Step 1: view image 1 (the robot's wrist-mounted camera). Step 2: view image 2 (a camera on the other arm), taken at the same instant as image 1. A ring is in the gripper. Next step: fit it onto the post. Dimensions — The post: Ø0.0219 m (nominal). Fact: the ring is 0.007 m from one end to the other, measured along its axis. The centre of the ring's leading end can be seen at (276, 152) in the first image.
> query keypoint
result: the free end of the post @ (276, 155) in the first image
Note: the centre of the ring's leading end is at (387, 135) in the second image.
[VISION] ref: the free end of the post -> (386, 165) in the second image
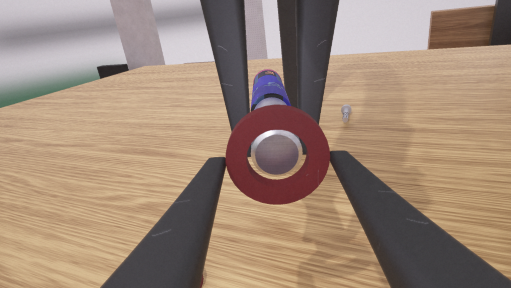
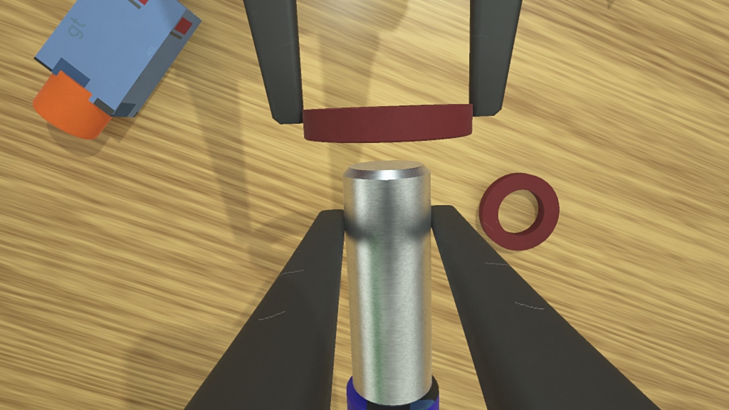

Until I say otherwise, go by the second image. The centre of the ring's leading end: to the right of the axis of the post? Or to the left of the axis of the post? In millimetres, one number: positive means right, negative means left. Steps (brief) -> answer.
Leading end at (387, 135), post at (386, 165)
Gap along the axis ≈ 7.5 mm
Pushed straight on, it lands at (388, 167)
Its miss has a component of 2.1 px right
Scale that way ≈ 4.13 px/mm
Offset = 2.1 / 4.13 = 0.5 mm
So: 0.5
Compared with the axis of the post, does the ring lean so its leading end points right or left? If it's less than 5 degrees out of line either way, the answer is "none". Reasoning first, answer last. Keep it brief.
Leading end at (387, 135)
10 mm back along its center line: (386, 91)
If it were straight, that would be at (386, 91)
The difference has a component of 0.2 px right
At about 4.38 px/mm, that's 0.2 / 4.38 = 0.0 mm
Its tail end leans asin(0.0 / 10) = 0° that way
So: none
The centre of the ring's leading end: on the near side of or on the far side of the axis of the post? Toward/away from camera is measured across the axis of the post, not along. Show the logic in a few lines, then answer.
The second image: leading end at (387, 135), post at (386, 165)
The first image: leading end at (276, 152), post at (276, 155)
Let g be the gap along the axis, d the offset away from the second image's camera, and s the offset to the right in the second image
s ≈ 0.5 mm
In the second image it looks 6.9 mm out along the axis: 0.99 g + 0.13 d = 6.9
In the first image it looks -0.9 mm out along the axis: 0.4 g + 0.91 d - 0.12 s = -0.9
Solving: g = 7.5 mm, d = -4.2 mm
So: Near side
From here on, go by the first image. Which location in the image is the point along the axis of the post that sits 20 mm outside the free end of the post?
(279, 177)
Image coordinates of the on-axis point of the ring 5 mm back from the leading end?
(277, 158)
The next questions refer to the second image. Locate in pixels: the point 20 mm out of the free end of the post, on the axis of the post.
(383, 81)
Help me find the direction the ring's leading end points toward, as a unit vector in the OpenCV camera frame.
[0.03, 0.97, 0.23]
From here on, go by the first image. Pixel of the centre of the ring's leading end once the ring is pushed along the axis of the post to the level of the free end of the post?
(275, 145)
